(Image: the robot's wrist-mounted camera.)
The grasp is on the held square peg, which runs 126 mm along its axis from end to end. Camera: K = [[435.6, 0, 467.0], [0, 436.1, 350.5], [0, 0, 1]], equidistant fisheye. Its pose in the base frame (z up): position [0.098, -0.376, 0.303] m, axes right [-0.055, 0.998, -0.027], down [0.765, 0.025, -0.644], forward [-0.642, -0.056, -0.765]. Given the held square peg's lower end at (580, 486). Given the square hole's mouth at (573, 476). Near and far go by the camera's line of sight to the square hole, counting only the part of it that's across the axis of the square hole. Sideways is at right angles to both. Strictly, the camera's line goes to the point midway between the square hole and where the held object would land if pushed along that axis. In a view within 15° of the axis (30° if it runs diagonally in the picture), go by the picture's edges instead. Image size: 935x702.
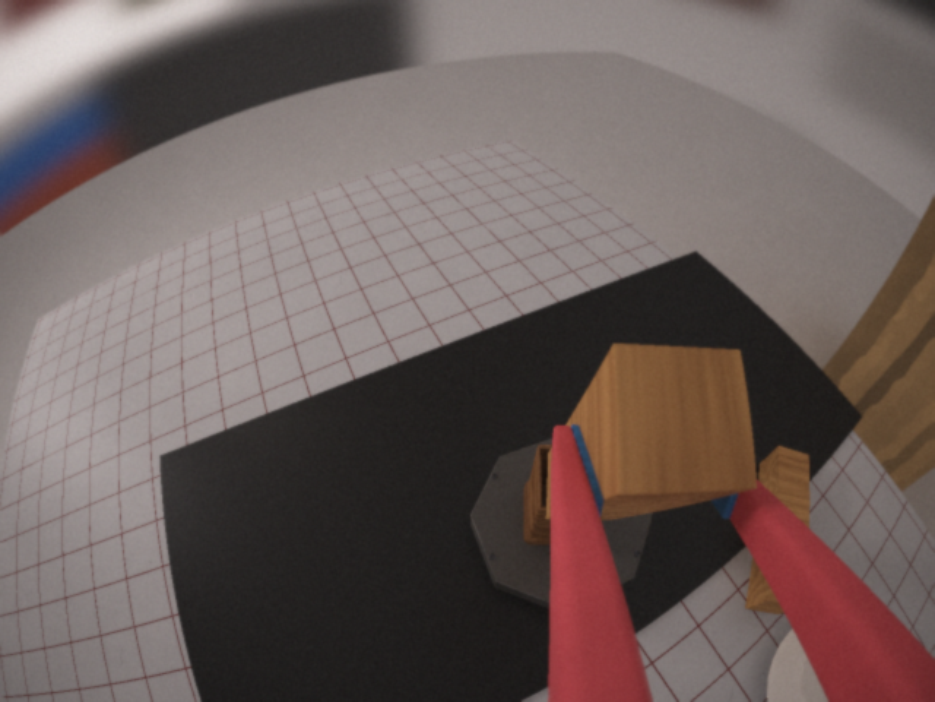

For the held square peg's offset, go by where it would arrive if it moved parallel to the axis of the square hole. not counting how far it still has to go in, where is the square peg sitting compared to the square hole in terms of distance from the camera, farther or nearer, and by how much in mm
nearer, 13.5 mm
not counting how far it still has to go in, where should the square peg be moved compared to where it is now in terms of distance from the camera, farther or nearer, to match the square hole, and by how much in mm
farther, 13.5 mm
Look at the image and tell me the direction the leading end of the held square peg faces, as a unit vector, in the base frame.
[-0.28, 0.02, -0.96]
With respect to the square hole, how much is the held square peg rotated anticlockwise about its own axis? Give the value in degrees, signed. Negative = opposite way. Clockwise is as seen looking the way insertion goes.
-1.8
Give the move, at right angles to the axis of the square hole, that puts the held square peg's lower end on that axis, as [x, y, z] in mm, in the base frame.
[-14.5, 1.3, 0.0]
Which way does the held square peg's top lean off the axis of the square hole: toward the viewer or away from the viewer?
Toward
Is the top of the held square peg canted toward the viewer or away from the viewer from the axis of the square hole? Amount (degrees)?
14.8° toward
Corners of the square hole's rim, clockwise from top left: (540, 448), (601, 448), (607, 505), (542, 506)
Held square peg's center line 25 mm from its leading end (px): (591, 480)
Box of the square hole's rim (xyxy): [540, 448, 607, 506]
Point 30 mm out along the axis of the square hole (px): (584, 451)
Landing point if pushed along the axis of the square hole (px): (572, 501)
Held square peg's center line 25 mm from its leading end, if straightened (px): (591, 464)
